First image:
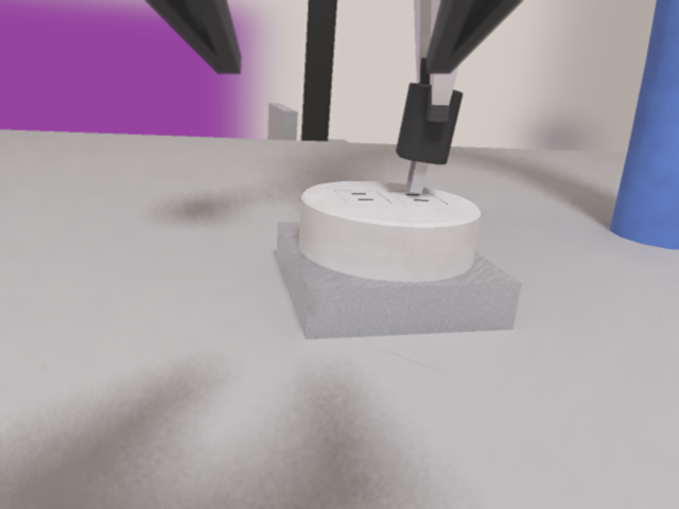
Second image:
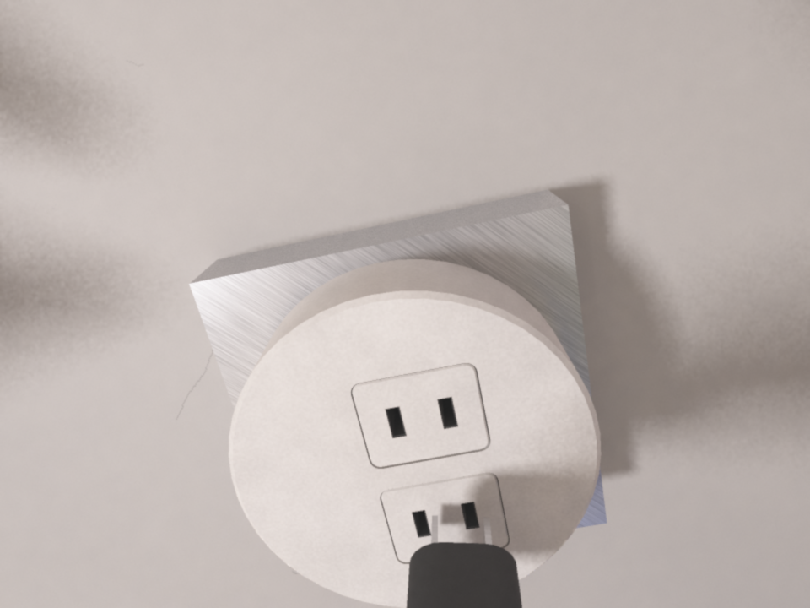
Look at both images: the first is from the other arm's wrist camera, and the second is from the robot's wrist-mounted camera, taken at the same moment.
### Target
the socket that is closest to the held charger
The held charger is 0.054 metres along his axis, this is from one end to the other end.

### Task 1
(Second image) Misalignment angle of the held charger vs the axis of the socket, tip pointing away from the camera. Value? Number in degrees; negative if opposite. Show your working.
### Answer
Tip at [460, 524]
20 mm back along its center line: [462, 593]
If it were straight, that would be at [467, 588]
The difference has a component of 5.7 px away from the camera
At about 3.53 px/mm, that's 5.7 / 3.53 = 1.6 mm
Its rear end leans asin(1.6 / 20) = 5° that way, so its tip points towards the camera
So: -5
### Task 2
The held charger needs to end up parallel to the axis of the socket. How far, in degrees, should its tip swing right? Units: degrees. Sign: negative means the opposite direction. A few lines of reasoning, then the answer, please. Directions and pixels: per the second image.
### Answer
Tip at [460, 524]
20 mm back along its center line: [462, 593]
If it were straight, that would be at [467, 588]
The difference has a component of 5.5 px left
At about 4.57 px/mm, that's 5.5 / 4.57 = 1.2 mm
Its rear end leans asin(1.2 / 20) = 3° that way, so its tip points right
So: -3
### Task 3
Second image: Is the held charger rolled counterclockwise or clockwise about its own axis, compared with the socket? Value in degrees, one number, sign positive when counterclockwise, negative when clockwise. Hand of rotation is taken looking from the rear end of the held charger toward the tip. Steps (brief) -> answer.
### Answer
Across its tip, its midline runs from [432, 523] to [488, 525]
Matched to the socket, that would run from [432, 527] to [488, 521]
So it's rolled about 11° clockwise
So: -11
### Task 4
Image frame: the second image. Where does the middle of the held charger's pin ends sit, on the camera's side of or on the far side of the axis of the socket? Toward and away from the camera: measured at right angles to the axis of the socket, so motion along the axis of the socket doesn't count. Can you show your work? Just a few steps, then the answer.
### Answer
The second image: tip at [460, 524], socket at [445, 519]
The first image: tip at [413, 189], socket at [416, 197]
Let g be the gap along the axis, d the offset away from the second image's camera, and s the offset to the right in the second image
s ≈ 3.6 mm
In the second image it looks 1.3 mm out along the axis: 0.65 g + 0.76 d - 0.01 s = 1.3
In the first image it looks 4.1 mm out along the axis: 0.98 g + 0.06 d + 0.2 s = 4.1
Solving: g = 3.5 mm, d = -1.3 mm
So: camera's side
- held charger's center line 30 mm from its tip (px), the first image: [425, 134]
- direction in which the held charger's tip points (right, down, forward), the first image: [-0.16, 0.92, 0.35]
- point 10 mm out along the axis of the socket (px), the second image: [448, 548]
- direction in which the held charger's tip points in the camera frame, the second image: [0.06, -0.42, 0.90]
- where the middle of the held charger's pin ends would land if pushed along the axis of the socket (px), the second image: [459, 515]
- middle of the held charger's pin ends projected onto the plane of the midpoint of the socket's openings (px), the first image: [412, 195]
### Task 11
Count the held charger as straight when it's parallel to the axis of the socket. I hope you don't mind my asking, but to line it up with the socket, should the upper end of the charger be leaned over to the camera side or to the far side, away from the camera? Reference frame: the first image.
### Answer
Far side
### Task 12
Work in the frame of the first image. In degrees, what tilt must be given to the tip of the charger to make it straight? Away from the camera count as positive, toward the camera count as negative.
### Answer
-2°
